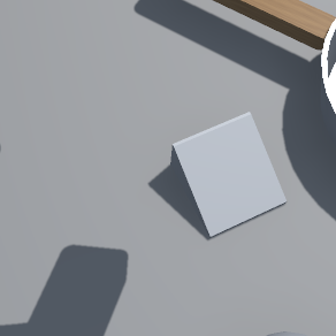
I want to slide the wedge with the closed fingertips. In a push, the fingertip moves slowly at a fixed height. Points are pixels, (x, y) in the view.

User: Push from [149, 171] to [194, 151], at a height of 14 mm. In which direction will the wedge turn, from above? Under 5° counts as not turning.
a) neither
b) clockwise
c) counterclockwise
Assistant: b
